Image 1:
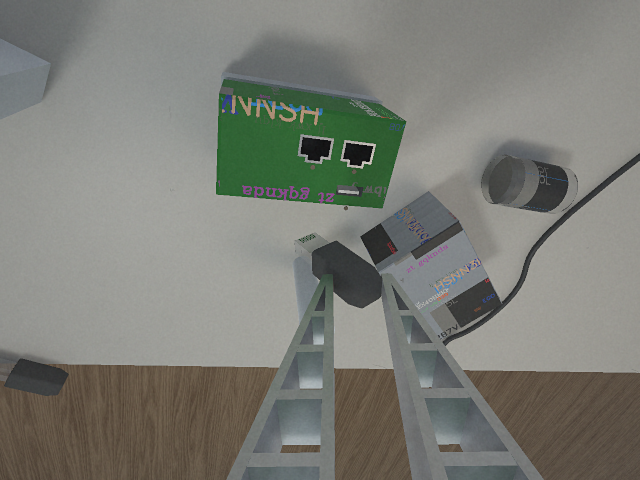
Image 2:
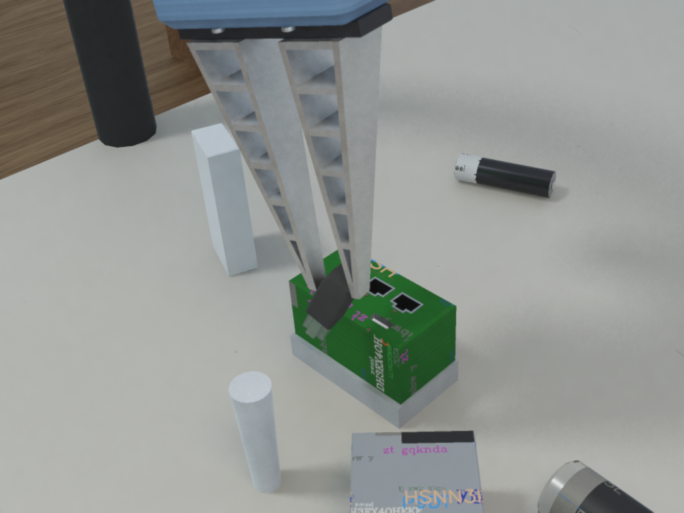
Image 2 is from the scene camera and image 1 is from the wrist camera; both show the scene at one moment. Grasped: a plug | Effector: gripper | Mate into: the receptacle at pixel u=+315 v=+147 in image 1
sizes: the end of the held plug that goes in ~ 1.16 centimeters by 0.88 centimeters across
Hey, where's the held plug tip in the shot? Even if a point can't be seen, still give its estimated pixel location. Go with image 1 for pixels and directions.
x=304, y=242

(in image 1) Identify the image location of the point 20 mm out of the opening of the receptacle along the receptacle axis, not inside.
x=324, y=163

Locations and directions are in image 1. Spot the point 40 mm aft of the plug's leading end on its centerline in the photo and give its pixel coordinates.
x=362, y=286

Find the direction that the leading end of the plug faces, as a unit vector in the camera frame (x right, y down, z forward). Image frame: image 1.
[-0.61, -0.44, 0.66]

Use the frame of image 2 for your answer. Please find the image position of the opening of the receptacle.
x=378, y=286

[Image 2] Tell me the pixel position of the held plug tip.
x=316, y=328

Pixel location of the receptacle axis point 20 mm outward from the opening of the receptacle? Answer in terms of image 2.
x=377, y=254

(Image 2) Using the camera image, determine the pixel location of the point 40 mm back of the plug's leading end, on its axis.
x=341, y=284

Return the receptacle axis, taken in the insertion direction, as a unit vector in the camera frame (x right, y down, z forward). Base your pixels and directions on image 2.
[0.06, 0.79, 0.61]

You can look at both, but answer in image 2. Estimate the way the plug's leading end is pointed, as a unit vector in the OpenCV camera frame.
[-0.30, 0.55, 0.78]

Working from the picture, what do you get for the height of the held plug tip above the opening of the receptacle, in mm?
2.8 mm

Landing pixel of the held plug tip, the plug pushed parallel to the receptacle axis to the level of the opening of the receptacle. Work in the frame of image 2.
x=316, y=333

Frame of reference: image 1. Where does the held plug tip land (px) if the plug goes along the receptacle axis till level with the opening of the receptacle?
x=304, y=239

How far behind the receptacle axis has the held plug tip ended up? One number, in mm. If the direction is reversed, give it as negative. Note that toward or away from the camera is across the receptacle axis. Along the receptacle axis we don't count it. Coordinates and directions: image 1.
40.1

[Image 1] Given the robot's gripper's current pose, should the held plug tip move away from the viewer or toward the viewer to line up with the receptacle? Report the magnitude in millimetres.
Toward, 40.1 mm

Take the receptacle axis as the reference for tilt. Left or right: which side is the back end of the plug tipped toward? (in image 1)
Right

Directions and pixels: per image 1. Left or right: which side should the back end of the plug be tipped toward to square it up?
Left

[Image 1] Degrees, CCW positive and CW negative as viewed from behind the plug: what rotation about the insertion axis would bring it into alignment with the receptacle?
-11°

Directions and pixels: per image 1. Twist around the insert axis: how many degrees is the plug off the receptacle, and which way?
11°, counterclockwise

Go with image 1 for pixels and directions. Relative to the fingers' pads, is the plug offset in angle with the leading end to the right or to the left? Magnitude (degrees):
Left, 38°

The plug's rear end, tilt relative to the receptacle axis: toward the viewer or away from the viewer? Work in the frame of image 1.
Away

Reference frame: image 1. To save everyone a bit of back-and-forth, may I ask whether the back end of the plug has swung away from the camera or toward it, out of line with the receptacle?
Away

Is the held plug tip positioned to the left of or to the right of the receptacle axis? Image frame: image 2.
Left

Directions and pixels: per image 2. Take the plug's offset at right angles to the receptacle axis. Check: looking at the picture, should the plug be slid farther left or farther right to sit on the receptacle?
Farther right
